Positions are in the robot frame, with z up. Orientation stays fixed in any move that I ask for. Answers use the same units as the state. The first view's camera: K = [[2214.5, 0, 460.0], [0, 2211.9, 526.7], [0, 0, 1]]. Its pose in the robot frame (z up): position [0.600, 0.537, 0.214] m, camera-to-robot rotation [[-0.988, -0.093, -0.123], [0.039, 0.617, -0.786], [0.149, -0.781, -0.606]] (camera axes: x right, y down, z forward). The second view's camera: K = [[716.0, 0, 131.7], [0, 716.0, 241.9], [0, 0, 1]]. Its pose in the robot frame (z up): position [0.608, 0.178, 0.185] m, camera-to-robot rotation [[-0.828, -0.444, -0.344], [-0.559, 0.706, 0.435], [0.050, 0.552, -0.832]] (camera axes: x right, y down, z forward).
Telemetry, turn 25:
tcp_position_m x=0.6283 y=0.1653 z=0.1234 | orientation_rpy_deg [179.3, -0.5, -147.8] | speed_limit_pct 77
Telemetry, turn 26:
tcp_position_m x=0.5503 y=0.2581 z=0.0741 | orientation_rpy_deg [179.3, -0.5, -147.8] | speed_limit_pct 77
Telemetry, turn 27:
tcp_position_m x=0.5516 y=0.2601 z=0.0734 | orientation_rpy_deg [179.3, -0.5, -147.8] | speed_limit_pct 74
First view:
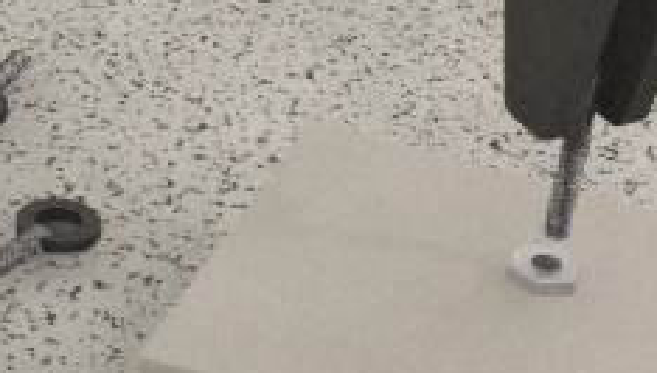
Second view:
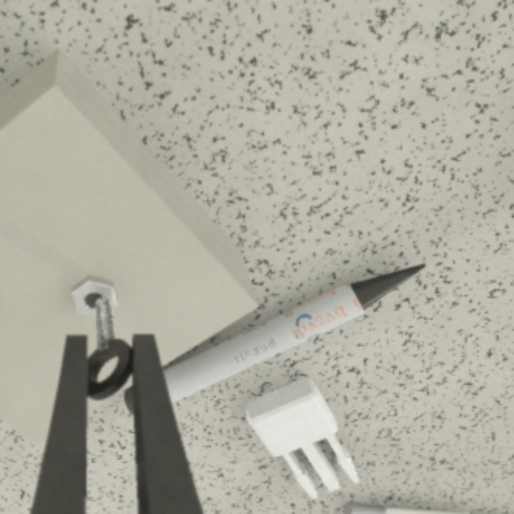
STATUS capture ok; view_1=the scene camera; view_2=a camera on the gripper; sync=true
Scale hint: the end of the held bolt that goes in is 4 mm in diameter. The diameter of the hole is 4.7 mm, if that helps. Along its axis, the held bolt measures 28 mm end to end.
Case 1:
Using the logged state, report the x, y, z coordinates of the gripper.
x=0.5516 y=0.2601 z=0.0734

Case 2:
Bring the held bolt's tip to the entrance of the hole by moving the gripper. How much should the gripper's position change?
x=0.0010 y=0.0028 z=-0.0031

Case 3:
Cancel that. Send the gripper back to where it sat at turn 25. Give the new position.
x=0.6283 y=0.1653 z=0.1234
